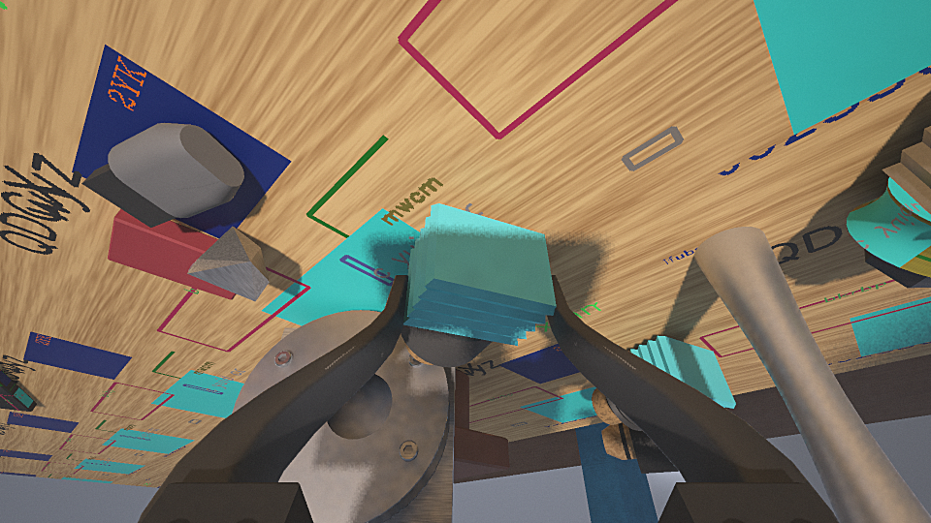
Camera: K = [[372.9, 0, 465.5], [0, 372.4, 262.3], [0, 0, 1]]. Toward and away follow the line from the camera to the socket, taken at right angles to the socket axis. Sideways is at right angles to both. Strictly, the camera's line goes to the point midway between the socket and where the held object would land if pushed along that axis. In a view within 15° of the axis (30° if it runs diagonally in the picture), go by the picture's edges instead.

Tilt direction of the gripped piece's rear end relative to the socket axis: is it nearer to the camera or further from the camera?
nearer
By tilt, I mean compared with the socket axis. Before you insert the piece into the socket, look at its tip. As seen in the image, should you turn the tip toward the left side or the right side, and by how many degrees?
The right side, 19 degrees
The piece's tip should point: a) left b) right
b
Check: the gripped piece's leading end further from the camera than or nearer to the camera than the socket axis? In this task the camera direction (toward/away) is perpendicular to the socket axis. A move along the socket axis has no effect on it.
further
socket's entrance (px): [359, 403]
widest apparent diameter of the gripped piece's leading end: 51 px
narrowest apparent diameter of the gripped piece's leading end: 45 px
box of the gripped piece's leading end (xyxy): [404, 317, 452, 364]
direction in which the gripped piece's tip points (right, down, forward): [-0.38, 0.55, 0.74]
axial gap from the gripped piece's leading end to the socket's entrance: 4 mm
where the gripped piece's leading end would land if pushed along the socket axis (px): [430, 344]
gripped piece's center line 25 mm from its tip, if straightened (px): [423, 303]
